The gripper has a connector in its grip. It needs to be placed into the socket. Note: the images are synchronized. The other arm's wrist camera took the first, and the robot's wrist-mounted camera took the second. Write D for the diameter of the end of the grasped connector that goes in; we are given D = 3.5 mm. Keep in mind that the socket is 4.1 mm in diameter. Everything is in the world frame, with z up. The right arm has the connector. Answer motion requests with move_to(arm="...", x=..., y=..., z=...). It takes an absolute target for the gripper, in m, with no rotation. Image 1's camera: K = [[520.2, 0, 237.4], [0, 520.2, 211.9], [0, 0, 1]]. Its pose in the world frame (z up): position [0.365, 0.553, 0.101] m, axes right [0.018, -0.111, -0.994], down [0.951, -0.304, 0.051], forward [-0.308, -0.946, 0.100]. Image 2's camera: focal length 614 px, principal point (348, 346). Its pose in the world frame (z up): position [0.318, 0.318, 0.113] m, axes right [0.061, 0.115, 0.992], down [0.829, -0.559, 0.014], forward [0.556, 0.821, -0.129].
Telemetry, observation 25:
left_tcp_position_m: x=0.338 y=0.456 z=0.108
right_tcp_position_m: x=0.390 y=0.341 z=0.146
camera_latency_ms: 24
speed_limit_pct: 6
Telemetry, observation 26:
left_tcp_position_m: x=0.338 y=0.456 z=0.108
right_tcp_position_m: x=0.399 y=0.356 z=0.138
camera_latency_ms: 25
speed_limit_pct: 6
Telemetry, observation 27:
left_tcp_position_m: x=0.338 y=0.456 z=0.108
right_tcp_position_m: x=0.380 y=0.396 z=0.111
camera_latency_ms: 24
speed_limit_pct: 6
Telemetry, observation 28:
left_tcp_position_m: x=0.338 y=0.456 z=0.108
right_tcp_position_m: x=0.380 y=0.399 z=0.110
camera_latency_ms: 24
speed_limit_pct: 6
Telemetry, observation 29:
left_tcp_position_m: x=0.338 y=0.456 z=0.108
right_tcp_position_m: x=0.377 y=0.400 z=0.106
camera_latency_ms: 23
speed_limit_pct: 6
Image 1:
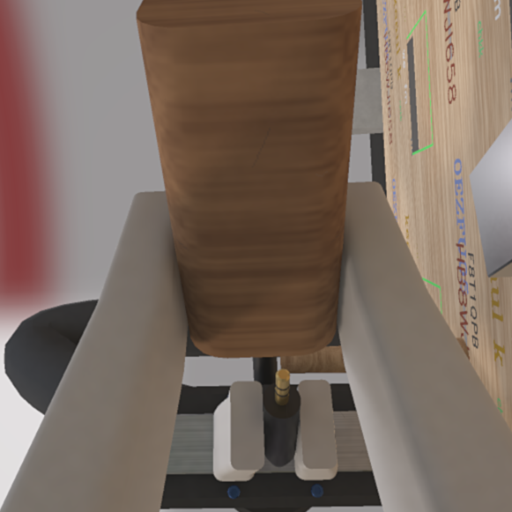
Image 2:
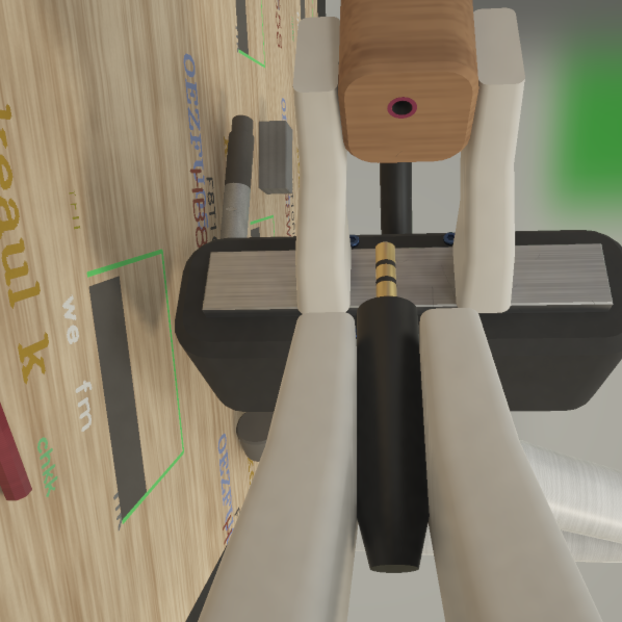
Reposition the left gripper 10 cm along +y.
move_to(arm="left", x=0.338, y=0.556, z=0.108)
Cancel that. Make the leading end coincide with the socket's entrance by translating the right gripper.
move_to(arm="right", x=0.360, y=0.428, z=0.108)
